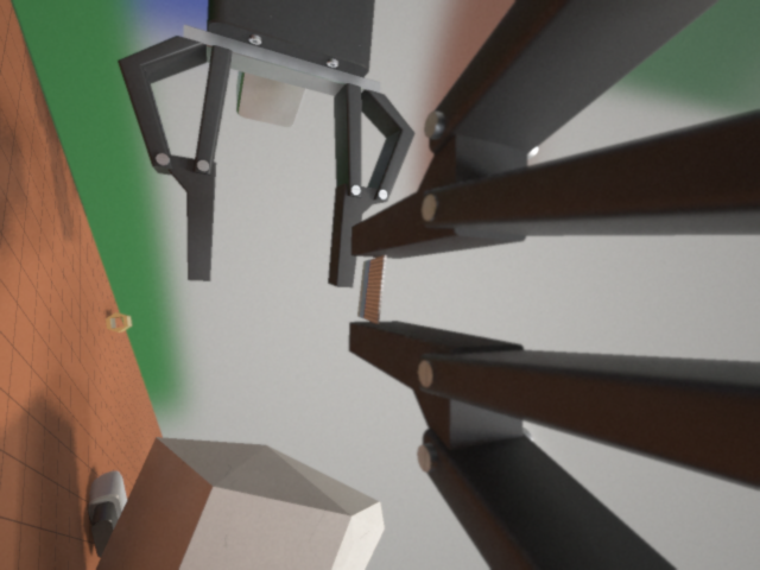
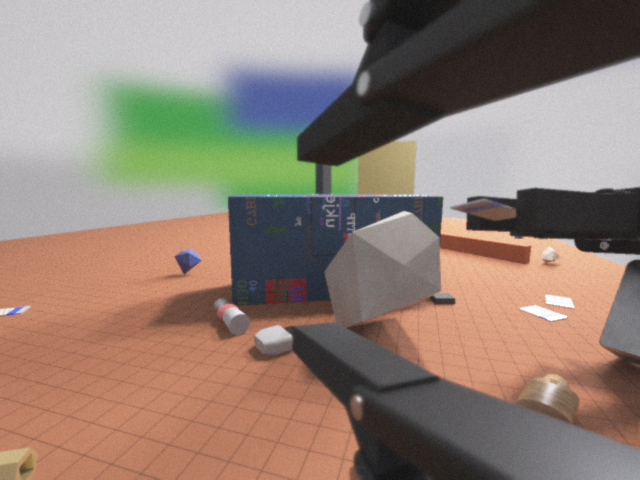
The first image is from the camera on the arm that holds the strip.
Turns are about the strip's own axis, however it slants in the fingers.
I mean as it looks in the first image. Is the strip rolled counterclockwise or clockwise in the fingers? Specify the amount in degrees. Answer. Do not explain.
5° clockwise

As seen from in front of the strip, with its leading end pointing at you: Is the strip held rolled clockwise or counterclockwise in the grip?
Counterclockwise
